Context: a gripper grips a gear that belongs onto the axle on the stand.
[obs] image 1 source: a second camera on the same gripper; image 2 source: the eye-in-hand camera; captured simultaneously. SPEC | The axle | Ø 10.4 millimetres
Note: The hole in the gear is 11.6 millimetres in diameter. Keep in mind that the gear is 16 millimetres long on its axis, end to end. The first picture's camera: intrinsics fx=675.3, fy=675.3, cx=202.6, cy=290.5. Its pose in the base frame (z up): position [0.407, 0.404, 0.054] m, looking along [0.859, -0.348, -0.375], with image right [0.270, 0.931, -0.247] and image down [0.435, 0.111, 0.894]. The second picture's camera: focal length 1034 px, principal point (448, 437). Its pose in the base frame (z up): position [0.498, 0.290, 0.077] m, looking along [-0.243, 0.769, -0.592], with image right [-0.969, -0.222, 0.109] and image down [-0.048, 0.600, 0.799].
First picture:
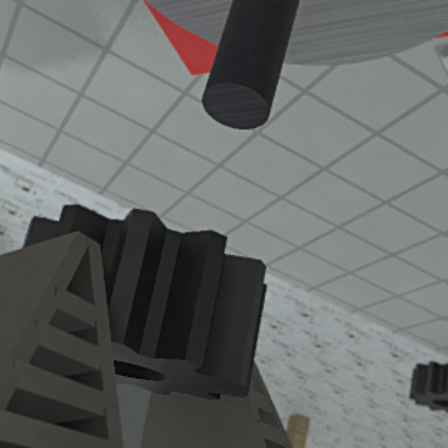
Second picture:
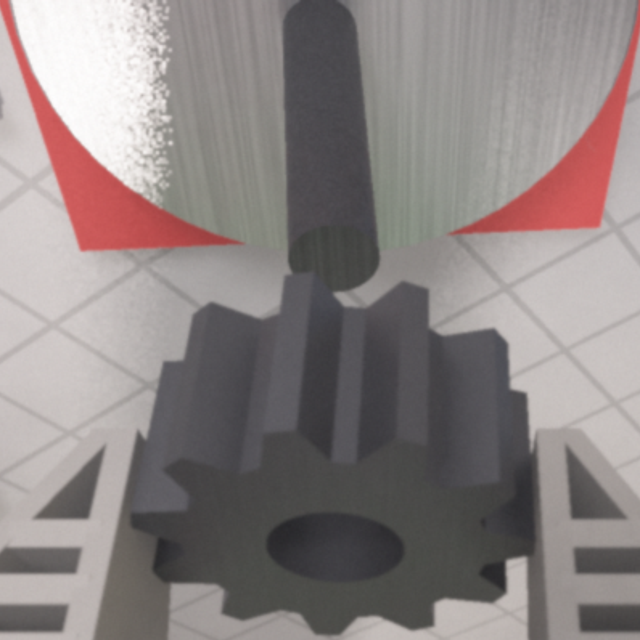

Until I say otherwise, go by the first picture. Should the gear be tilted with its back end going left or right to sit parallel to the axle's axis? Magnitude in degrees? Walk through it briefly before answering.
Leading end at (149, 258)
10 mm back along its center line: (133, 327)
If it were straight, that would be at (129, 324)
The difference has a component of 5.3 px right
At about 7.5 px/mm, that's 5.3 / 7.5 = 0.7 mm
Its back end leans asin(0.7 / 10) = 4° that way, so its leading end points left
So: Left, 4°
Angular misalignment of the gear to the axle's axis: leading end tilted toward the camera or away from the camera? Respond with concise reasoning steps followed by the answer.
If it were straight, the gear would be seen about 67° from end-on
It's seen about 71° from end-on
Its back end leans 71 - 67 = 4° away from the camera, so its leading end points toward the camera
So: Toward
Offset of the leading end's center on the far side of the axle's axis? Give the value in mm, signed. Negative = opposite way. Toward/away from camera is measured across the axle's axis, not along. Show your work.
The first picture: leading end at (149, 258), axle at (235, 107)
The second picture: leading end at (346, 401), axle at (334, 259)
Let g be the gap along the axis, d the offset away from the first picture's camera, and s the offset to the right in the first picture
s ≈ -5.5 mm
In the first picture it looks 22.7 mm out along the axis: 0.79 g + 0.61 d + 0.02 s = 22.7
In the second picture it looks 13.0 mm out along the axis: 0.69 g - 0.43 d + 0.59 s = 13.0
Solving: g = 25.9 mm, d = 3.8 mm
So: 3.8
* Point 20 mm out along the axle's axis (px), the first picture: (202, 222)
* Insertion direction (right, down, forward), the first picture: [0.25, -0.89, 0.37]
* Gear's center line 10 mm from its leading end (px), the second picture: (339, 491)
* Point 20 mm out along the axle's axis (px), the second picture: (342, 397)
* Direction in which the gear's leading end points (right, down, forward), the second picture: [0.00, -0.81, 0.59]
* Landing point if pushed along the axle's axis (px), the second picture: (334, 214)
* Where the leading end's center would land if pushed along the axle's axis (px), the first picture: (196, 110)
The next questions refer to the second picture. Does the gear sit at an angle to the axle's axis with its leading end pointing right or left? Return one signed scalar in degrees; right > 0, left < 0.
6
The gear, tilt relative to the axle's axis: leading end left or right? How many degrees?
Right, 6°
